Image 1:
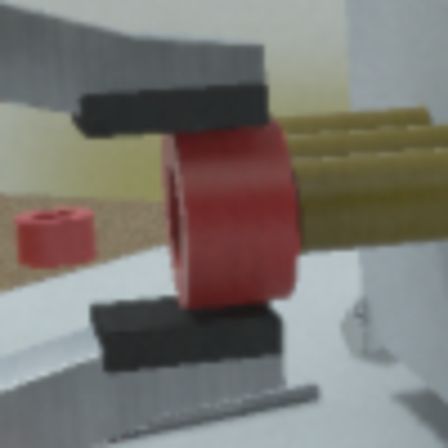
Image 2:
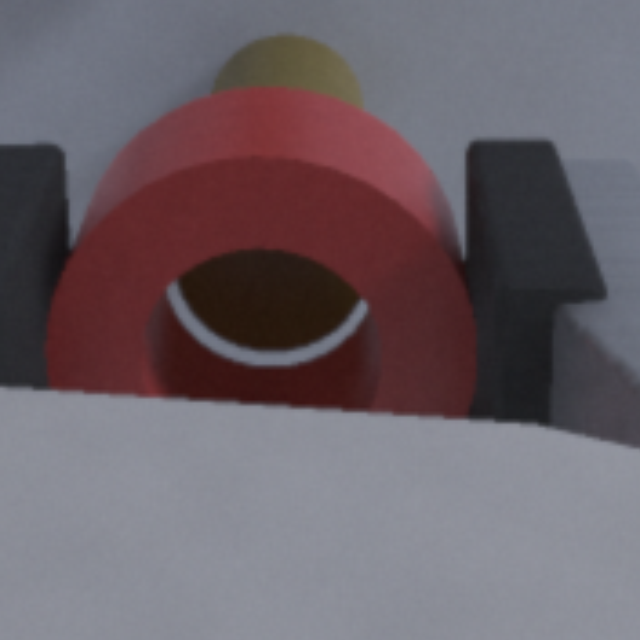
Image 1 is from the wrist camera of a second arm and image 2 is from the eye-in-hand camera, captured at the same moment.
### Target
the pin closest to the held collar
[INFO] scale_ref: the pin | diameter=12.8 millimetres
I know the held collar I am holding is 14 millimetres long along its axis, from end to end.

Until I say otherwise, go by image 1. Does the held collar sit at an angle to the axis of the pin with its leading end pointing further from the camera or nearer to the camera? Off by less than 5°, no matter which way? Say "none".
none
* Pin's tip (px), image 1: [292, 208]
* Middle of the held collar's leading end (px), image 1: [280, 208]
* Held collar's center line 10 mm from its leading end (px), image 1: [207, 215]
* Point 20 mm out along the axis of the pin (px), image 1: [144, 221]
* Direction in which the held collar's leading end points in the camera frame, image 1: [0.97, -0.10, 0.24]
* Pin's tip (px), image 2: [271, 263]
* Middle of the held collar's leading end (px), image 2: [270, 268]
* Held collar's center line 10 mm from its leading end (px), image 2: [264, 329]
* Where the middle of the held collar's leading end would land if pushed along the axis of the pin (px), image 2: [271, 259]
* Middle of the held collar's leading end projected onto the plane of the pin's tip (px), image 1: [292, 207]
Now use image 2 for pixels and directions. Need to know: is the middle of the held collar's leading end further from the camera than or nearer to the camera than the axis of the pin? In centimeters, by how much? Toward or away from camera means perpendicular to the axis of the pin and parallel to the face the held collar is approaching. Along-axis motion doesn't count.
0.0 cm
